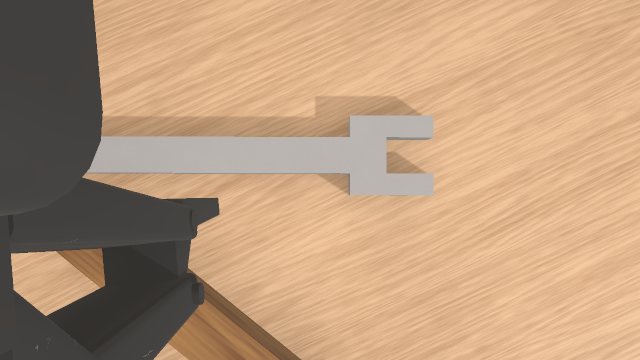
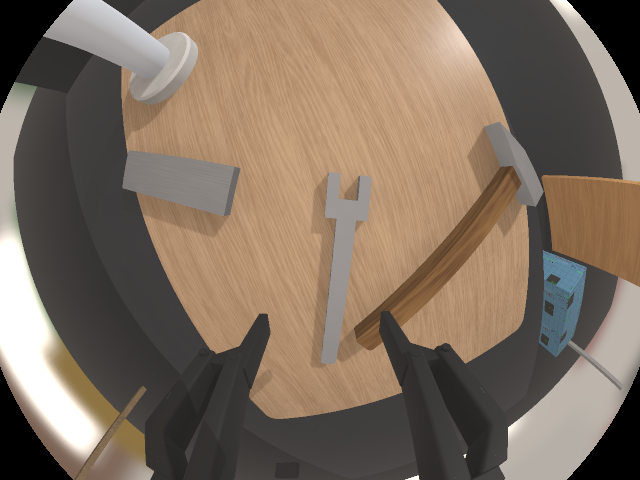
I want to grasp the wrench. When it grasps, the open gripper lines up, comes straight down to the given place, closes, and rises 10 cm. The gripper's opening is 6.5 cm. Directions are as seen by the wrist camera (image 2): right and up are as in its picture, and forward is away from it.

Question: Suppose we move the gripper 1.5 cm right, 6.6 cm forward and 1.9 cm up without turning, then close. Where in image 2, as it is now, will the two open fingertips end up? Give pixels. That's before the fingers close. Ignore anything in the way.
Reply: (302, 275) and (376, 273)

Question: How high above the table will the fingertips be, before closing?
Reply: 0.6 cm

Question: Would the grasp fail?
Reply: No.

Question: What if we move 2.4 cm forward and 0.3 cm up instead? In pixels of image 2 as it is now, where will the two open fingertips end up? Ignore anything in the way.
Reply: (276, 307) and (371, 305)

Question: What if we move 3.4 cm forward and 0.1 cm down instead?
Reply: (279, 308) and (367, 306)

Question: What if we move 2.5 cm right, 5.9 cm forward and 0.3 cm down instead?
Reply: (314, 302) and (389, 298)

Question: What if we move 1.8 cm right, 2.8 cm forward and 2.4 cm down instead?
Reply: (304, 339) and (390, 335)
